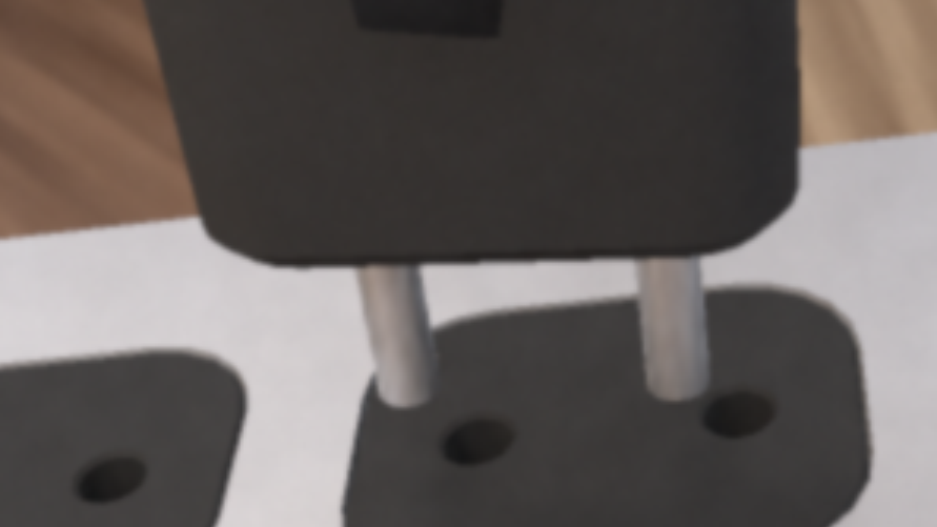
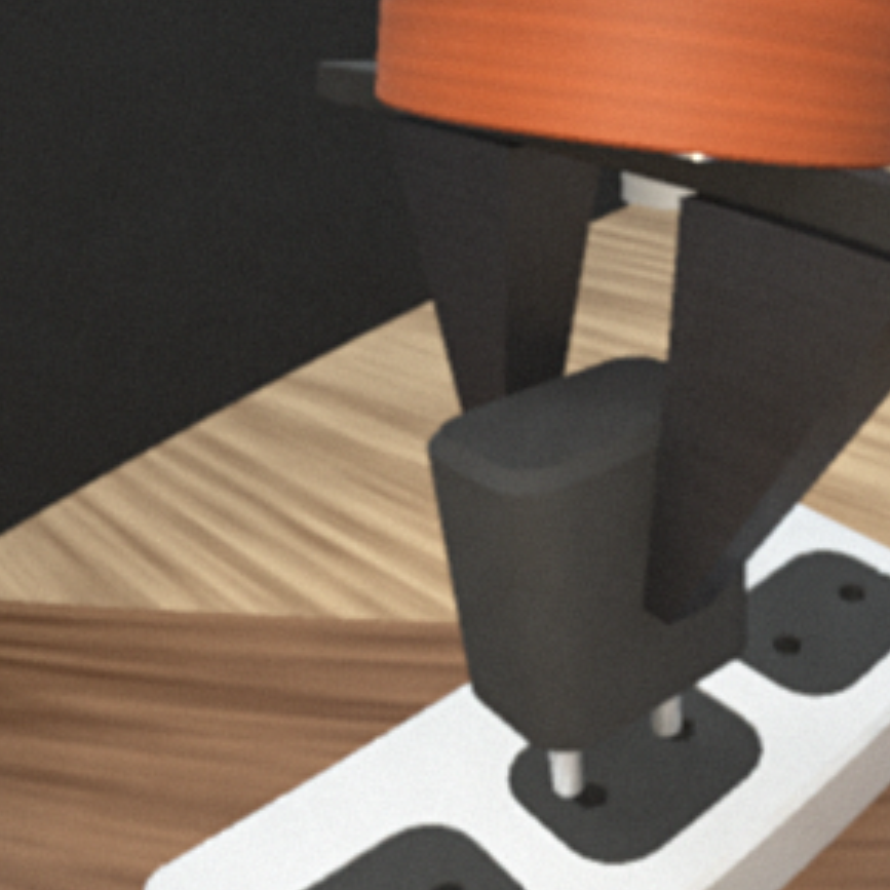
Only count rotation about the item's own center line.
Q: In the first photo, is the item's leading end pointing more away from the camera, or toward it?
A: Away
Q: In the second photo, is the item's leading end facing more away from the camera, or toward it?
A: Away
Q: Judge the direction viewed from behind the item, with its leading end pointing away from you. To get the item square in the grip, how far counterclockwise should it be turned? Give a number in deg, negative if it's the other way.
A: 4
